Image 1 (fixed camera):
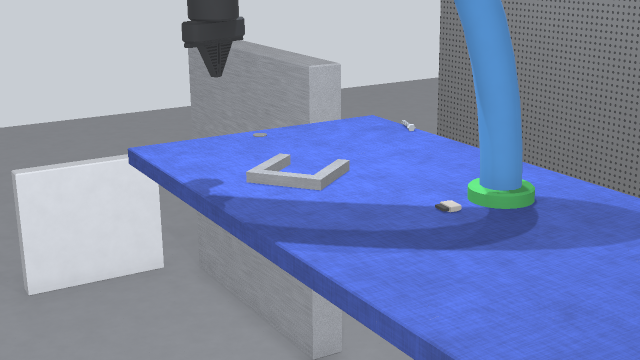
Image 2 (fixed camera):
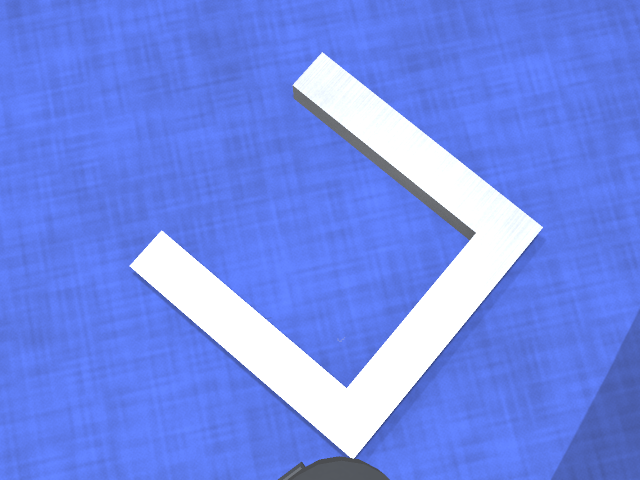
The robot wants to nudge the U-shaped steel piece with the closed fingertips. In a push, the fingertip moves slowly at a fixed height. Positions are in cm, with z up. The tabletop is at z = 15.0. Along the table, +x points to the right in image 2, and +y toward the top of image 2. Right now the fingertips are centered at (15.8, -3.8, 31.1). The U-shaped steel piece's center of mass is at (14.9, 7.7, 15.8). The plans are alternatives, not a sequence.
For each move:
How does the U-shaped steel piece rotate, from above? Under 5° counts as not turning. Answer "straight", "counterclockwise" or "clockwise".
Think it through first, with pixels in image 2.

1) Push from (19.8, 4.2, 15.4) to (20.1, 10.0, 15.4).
Center of mass: (360, 269)
Path: (484, 358) to (485, 216)
Looking along the push, its line passes 5.1 cm right of the center of mass.
Pushing on the right turns it counterclockwise.
Answer: counterclockwise

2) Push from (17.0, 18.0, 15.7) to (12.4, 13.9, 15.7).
Center of mass: (360, 269)
Path: (408, 33) to (299, 124)
Looking along the push, its line passes 6.3 cm right of the center of mass.
Pushing on the right turns it counterclockwise.
Answer: counterclockwise

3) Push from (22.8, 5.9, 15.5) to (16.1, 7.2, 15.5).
Center of mass: (360, 269)
Path: (556, 314) to (391, 282)
Looking along the push, its line passes 0.2 cm left of the center of mass.
That leaves almost no lever to turn it.
Answer: straight

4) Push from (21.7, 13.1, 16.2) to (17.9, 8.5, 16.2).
Center of mass: (360, 269)
Path: (525, 139) to (435, 247)
Looking along the push, its line passes 1.8 cm left of the center of mass.
Pushing on the left turns it clockwise.
Answer: clockwise

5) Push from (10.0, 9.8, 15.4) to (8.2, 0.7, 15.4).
Center of mass: (360, 269)
Path: (241, 220) to (192, 446)
Looking along the push, its line passes 5.2 cm right of the center of mass.
Pushing on the right turns it counterclockwise.
Answer: counterclockwise

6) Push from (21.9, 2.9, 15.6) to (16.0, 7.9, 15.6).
Center of mass: (360, 269)
Path: (539, 389) to (388, 264)
Looking along the push, its line passes 0.9 cm right of the center of mass.
Pushing on the right turns it counterclockwise.
Answer: counterclockwise

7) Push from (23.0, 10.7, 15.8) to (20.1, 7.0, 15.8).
Center of mass: (360, 269)
Path: (558, 196) to (491, 285)
Looking along the push, its line passes 4.6 cm left of the center of mass.
Pushing on the left turns it clockwise.
Answer: clockwise

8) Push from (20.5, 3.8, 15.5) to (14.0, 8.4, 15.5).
Center of mass: (360, 269)
Path: (502, 366) to (338, 254)
Looking along the push, its line passes 0.1 cm right of the center of mass.
That leaves almost no lever to turn it.
Answer: straight
